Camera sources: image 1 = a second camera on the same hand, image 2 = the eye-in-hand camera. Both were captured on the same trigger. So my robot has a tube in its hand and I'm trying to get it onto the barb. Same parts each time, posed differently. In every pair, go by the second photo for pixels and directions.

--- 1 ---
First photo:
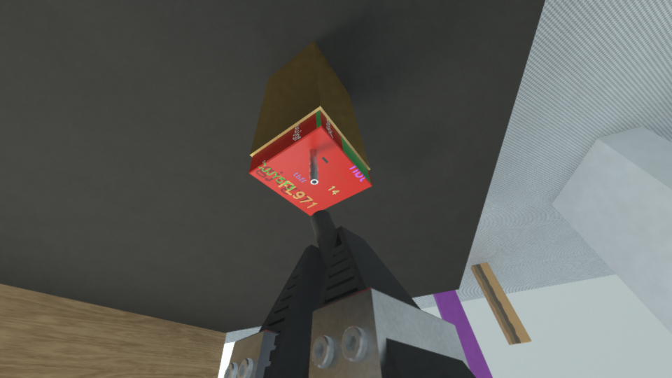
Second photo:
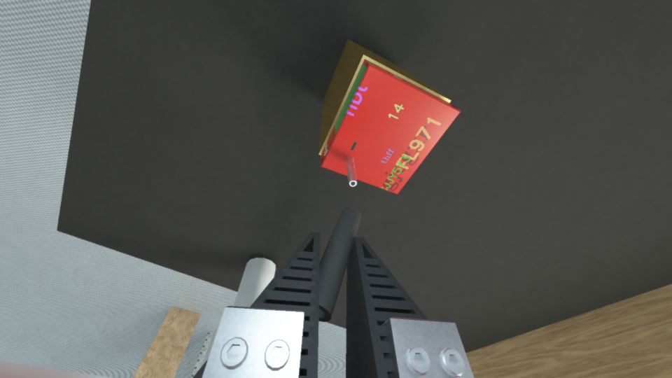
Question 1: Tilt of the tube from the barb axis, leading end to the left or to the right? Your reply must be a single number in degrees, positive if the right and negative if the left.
17
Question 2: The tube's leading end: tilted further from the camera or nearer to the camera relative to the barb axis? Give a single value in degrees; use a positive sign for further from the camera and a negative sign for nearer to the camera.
6
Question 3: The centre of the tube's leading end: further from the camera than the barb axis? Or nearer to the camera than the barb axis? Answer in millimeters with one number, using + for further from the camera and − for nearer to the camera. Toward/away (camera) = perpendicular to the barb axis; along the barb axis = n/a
-0.9
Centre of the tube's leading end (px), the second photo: [351, 214]
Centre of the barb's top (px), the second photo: [353, 183]
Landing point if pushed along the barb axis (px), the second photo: [347, 182]

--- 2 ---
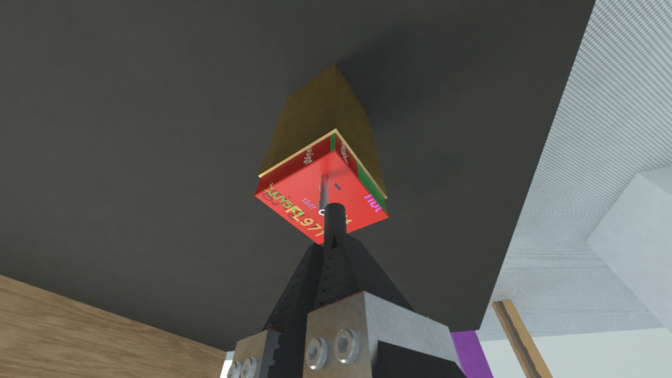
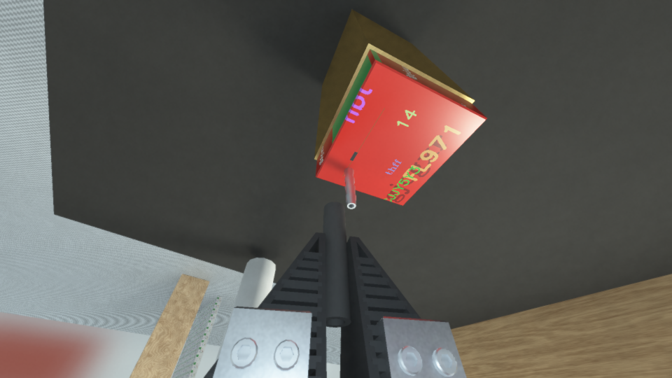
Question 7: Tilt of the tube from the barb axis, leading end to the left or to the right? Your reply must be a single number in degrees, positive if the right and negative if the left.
-1
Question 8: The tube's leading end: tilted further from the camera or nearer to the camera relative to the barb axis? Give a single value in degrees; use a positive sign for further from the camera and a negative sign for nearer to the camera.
1
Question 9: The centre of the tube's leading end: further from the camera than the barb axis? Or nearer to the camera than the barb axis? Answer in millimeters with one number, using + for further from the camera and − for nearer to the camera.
-1.9
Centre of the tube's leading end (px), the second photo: [334, 208]
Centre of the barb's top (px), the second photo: [351, 205]
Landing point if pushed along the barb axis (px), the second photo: [334, 203]

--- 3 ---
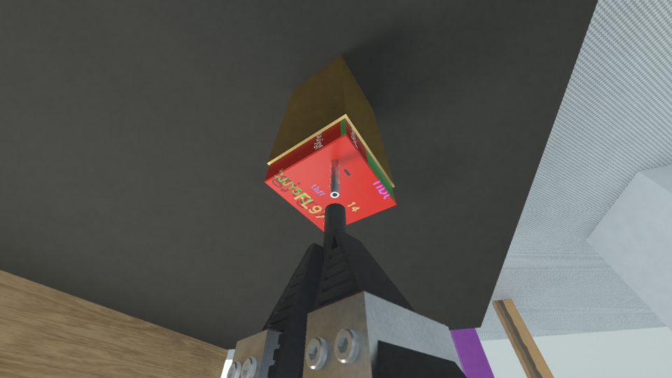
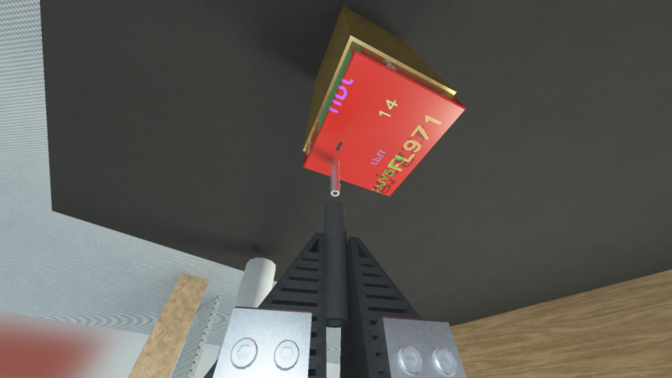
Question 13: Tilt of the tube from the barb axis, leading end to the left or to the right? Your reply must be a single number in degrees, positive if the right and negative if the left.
0
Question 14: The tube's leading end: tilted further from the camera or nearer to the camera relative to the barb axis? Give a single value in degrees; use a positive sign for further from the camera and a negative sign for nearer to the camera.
0
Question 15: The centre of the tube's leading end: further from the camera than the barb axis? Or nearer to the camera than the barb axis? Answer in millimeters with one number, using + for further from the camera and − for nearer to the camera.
-0.1
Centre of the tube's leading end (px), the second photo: [335, 208]
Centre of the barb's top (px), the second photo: [335, 193]
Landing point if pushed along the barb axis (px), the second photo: [335, 193]

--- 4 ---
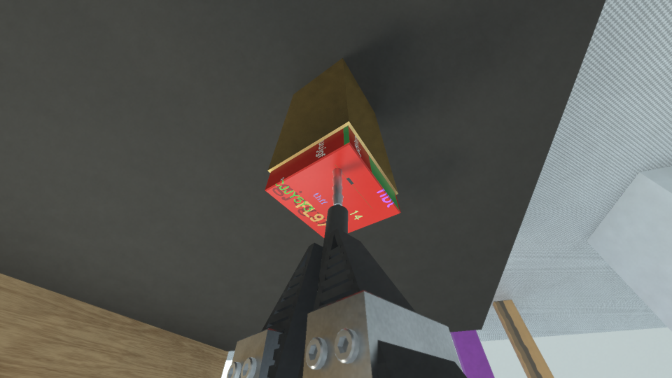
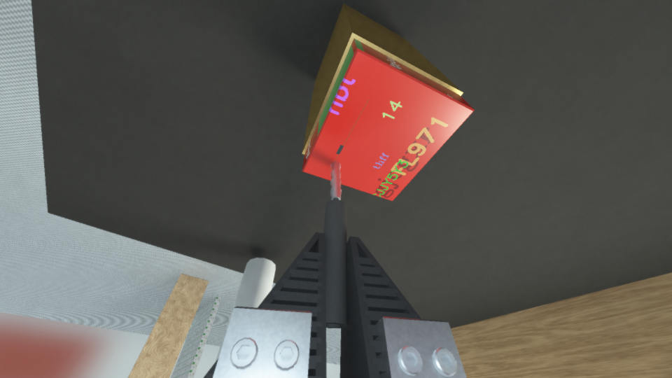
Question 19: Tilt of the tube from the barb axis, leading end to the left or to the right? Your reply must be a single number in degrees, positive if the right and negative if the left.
2
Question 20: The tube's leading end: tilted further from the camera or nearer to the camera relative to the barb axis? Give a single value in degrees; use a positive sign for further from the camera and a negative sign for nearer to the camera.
-6
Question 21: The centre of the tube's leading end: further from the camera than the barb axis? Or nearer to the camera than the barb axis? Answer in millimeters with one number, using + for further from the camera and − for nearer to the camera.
0.0
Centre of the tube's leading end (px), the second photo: [336, 205]
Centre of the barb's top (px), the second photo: [335, 199]
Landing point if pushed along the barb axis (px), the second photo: [336, 199]

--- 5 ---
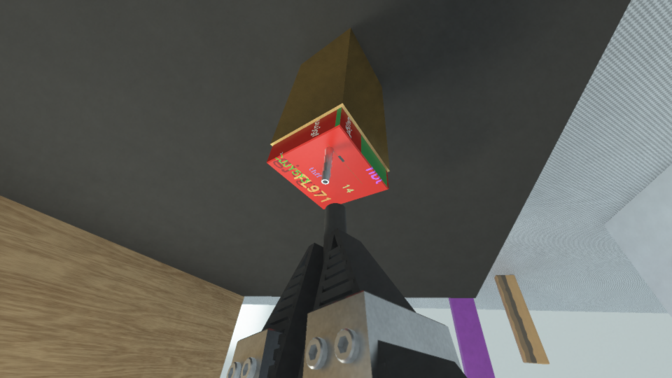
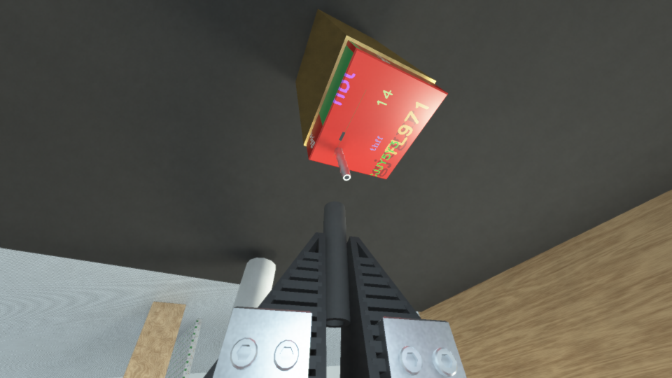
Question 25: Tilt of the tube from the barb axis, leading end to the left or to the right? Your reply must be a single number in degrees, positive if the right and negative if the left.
9
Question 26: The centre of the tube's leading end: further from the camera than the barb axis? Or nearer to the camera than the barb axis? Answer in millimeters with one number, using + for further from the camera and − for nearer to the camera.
-4.1
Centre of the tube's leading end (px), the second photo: [334, 207]
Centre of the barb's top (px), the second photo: [346, 177]
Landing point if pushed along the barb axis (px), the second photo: [327, 176]

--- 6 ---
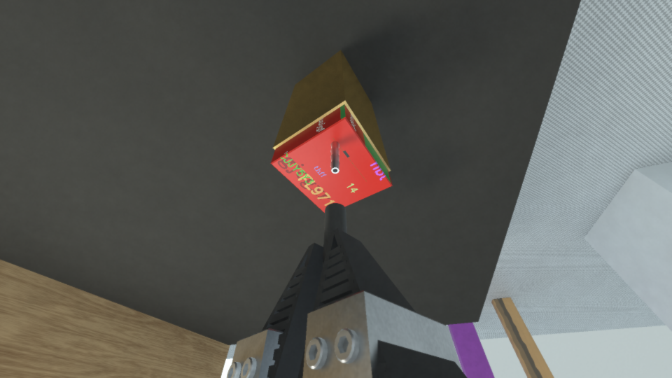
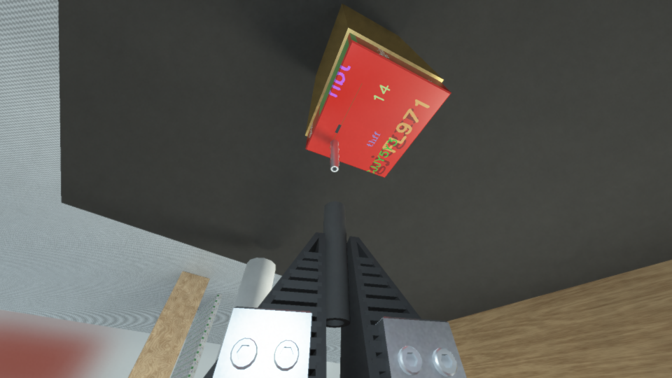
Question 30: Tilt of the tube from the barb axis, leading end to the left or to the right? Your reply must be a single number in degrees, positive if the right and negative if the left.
0
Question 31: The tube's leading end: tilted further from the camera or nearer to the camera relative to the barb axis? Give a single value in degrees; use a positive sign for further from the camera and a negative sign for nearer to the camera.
0
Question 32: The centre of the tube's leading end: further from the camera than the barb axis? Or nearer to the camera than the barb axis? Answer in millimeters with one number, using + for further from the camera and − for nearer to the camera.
0.0
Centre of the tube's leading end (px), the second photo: [334, 207]
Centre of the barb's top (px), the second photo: [334, 169]
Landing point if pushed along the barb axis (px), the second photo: [334, 169]
